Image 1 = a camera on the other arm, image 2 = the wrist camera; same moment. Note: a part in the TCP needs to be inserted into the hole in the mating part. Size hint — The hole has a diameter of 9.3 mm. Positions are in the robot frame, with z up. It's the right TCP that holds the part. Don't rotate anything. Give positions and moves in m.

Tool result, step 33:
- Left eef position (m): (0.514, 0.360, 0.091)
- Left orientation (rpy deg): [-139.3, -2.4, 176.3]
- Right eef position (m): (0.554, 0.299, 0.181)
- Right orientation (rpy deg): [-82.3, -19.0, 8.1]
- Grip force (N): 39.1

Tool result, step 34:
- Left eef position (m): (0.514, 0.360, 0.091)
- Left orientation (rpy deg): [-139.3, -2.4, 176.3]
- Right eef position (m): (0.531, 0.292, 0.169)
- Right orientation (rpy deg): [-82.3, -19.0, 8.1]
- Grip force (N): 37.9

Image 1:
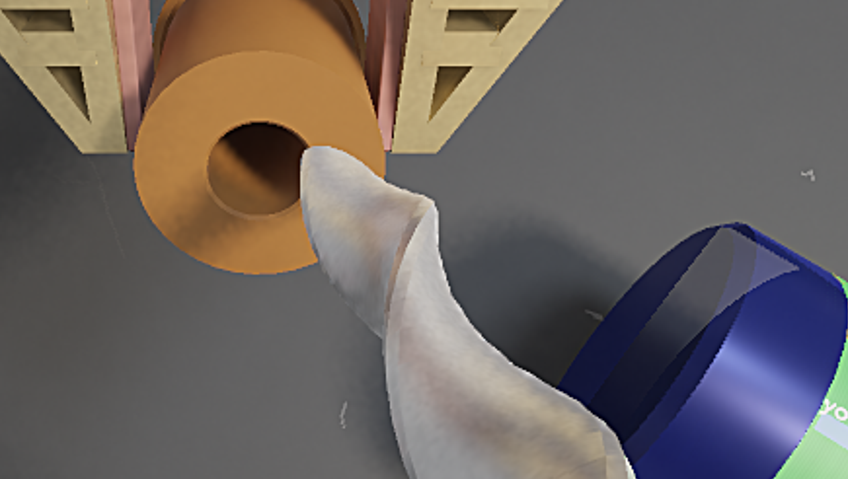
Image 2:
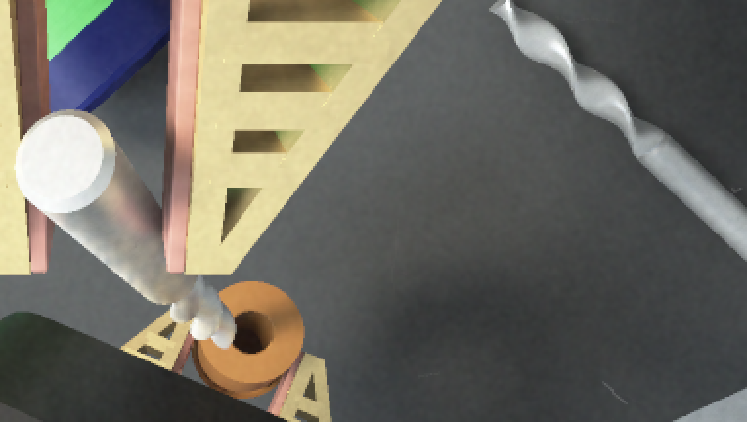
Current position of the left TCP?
(0.514, 0.360, 0.091)
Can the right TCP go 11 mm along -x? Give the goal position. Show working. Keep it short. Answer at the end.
Now at (0.531, 0.292, 0.169)
Move by (-0.011, 0.000, 0.000)
x: 0.531 - 0.011 = 0.520
y: 0.292 + 0.000 = 0.292
z: 0.169 + 0.000 = 0.169
So: (0.520, 0.292, 0.169)
